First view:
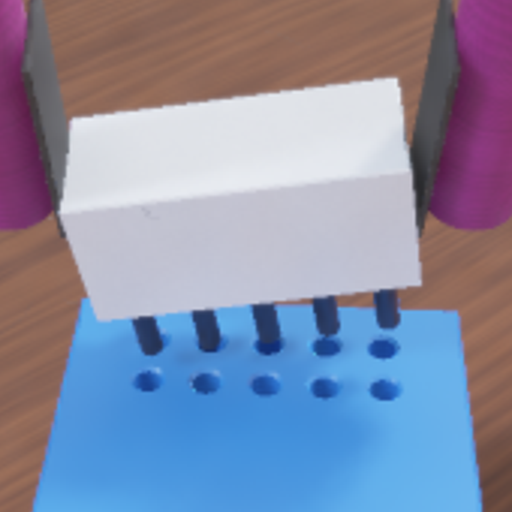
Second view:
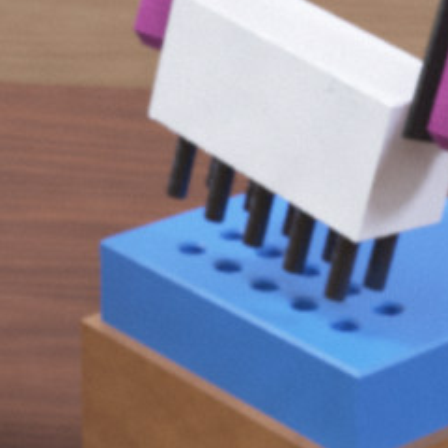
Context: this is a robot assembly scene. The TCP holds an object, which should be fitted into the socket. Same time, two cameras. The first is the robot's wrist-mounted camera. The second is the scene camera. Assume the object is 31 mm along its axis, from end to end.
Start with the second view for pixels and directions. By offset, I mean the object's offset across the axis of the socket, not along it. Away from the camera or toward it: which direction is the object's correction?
Away from the camera.
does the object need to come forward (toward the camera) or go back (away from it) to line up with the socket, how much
back, 2.0 mm
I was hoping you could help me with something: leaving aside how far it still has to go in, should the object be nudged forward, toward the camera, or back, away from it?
back
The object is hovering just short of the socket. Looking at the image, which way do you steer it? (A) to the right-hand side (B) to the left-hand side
A
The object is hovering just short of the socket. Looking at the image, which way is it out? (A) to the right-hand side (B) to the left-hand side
B
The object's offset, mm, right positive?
-2.2 mm
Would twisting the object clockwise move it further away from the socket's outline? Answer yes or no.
No
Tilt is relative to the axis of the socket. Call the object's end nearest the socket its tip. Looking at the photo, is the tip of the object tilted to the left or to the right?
To the left.
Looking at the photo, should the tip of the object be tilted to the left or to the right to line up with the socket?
To the right.
